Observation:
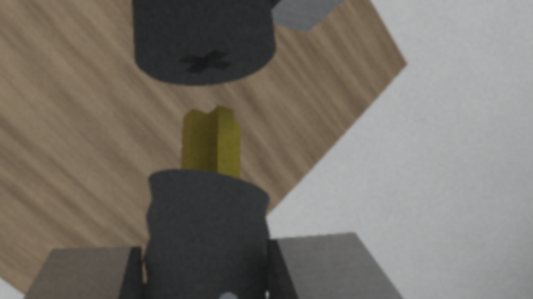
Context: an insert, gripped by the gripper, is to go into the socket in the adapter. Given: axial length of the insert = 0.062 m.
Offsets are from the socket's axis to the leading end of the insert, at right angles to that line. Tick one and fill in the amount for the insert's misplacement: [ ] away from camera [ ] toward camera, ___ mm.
Toward camera, 2 mm
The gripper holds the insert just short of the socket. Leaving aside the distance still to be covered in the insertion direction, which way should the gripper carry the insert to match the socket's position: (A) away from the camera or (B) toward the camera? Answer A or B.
A
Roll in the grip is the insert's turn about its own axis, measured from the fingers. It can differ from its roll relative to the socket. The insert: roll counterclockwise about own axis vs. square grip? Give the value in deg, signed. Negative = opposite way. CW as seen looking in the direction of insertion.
-30
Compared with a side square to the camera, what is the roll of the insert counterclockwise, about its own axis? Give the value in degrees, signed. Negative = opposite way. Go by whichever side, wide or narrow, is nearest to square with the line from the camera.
-29
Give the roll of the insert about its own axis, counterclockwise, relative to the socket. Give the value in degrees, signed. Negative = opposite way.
3
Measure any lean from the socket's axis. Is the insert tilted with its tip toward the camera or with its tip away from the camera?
It's tilted 11° with its tip away from the camera.
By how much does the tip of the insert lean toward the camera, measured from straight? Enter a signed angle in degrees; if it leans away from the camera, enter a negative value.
-11°
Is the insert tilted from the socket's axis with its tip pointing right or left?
Right
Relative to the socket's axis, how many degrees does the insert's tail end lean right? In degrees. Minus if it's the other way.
-5
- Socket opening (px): x=205, y=62
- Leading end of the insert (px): x=211, y=119
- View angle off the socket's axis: 66°
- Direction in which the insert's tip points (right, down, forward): [0.05, -0.81, 0.58]
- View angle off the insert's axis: 59°
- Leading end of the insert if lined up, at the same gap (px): x=211, y=123
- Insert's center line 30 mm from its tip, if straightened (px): x=225, y=287
